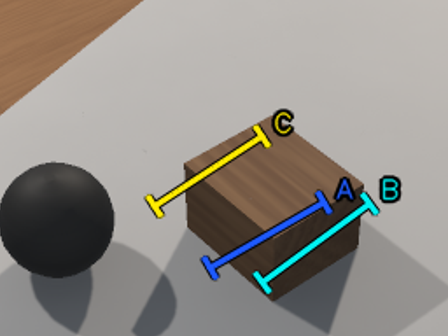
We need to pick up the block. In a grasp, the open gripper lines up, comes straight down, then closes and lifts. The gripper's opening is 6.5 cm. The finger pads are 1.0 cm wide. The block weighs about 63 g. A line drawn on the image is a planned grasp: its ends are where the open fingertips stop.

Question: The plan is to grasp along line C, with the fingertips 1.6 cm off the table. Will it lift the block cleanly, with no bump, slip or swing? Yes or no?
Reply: No
